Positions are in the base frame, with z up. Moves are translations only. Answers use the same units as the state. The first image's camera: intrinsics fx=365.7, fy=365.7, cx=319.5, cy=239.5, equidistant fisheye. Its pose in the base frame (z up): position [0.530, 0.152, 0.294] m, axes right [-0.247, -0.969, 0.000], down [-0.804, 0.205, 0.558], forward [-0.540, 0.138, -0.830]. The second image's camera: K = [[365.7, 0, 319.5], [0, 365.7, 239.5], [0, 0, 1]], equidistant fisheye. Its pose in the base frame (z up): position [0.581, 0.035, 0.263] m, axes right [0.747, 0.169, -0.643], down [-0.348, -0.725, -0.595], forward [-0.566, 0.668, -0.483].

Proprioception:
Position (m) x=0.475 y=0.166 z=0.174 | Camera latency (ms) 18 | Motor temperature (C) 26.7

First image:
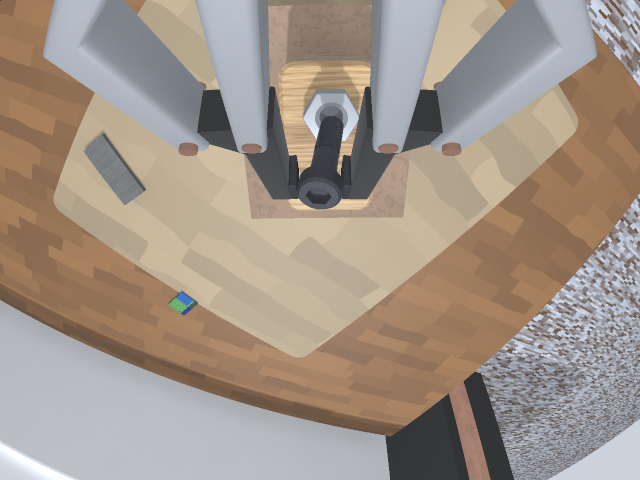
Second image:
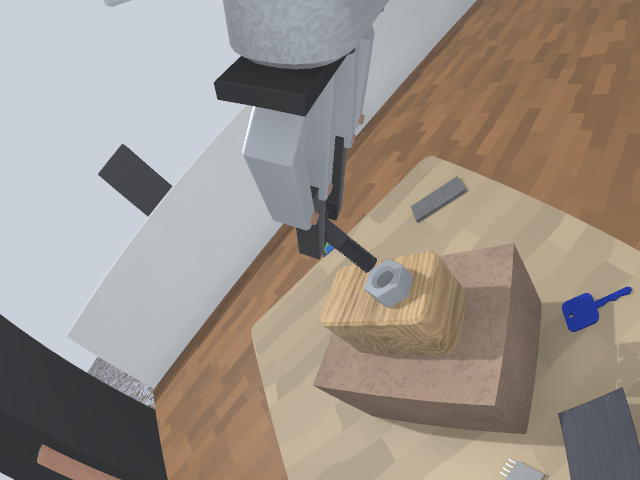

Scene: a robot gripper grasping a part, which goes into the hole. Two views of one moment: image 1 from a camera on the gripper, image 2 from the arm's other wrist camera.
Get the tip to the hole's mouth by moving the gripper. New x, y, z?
x=0.475 y=0.166 z=0.163
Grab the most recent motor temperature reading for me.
26.7 C
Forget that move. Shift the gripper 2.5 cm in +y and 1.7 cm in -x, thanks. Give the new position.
x=0.458 y=0.191 z=0.174
